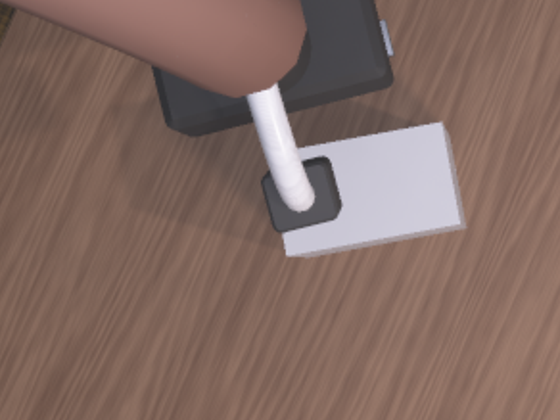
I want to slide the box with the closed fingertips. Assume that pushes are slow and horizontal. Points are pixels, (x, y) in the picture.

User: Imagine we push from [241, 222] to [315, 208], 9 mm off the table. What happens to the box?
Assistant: It slides along with almost no turn.
